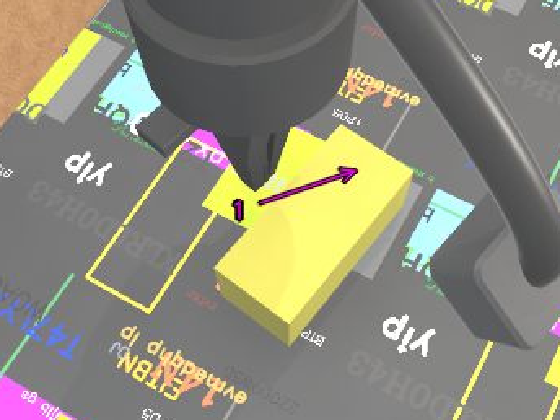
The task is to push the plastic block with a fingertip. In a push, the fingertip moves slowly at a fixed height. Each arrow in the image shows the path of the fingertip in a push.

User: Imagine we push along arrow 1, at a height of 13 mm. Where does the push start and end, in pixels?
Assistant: From (260, 203) to (354, 171)

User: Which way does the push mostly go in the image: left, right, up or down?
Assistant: right

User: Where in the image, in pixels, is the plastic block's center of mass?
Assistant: (315, 234)

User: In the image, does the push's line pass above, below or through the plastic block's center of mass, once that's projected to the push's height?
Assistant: Above it

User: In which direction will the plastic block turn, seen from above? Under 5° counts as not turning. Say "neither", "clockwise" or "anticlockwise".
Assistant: clockwise
